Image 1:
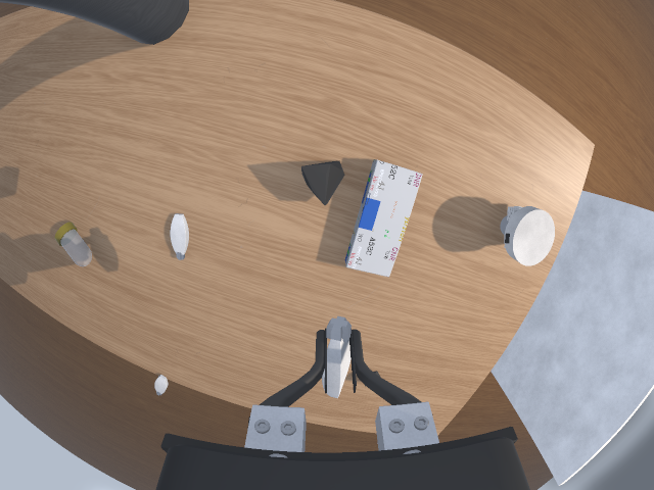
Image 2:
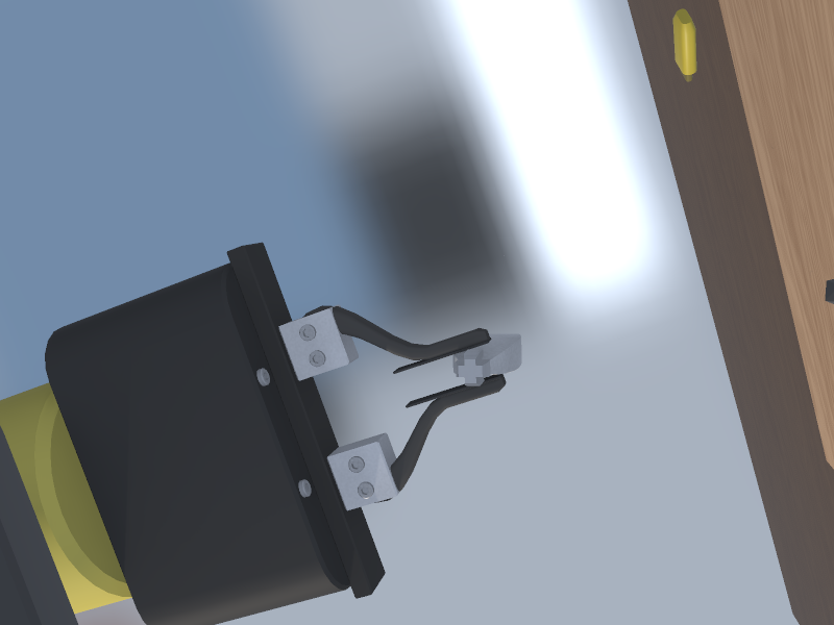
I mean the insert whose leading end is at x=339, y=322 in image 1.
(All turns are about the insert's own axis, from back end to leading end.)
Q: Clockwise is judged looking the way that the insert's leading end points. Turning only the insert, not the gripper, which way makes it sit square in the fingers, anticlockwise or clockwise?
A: clockwise

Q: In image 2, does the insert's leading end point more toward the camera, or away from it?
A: toward

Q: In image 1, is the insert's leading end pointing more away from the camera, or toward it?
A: toward

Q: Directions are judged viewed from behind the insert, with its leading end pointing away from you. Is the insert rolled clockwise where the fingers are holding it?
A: no

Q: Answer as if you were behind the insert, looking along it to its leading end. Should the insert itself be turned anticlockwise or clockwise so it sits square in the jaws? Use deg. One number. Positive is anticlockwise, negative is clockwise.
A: -17.9

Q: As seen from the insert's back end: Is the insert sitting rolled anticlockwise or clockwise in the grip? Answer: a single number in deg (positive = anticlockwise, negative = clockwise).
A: 17.9
